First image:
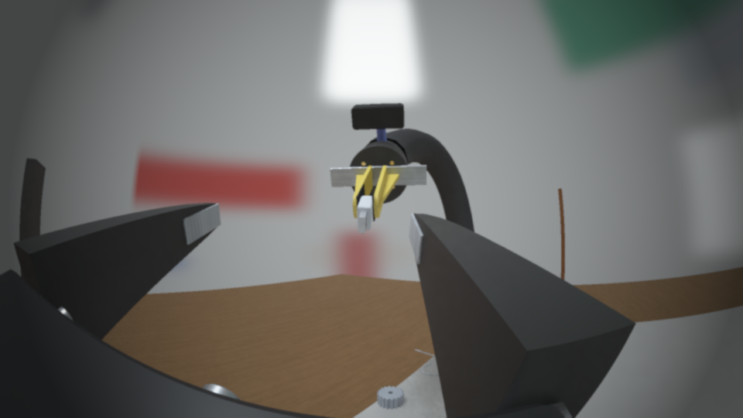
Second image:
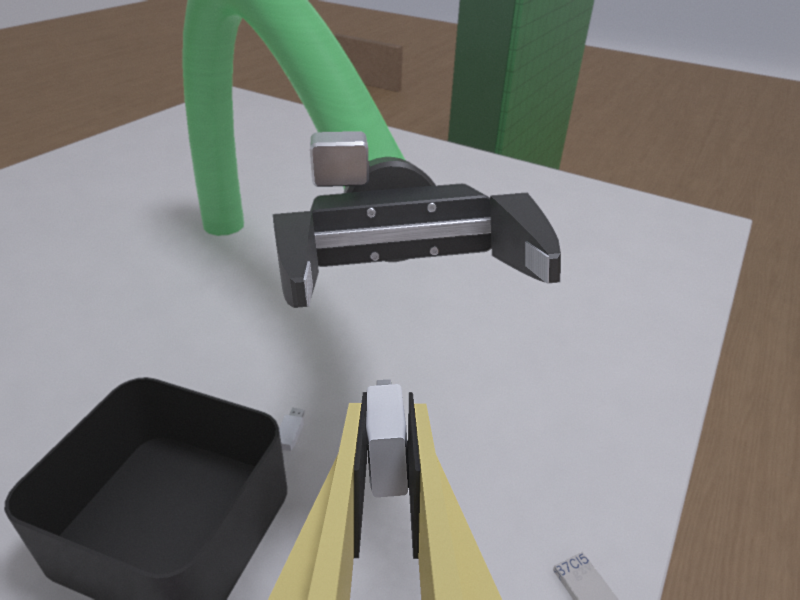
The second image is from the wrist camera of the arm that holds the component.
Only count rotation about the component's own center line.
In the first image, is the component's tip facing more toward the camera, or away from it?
toward
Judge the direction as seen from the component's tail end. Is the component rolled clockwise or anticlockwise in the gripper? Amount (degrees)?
anticlockwise, 4 degrees
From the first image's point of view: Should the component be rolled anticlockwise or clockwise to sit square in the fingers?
anticlockwise
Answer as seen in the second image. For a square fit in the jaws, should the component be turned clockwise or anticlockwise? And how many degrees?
clockwise, 4 degrees
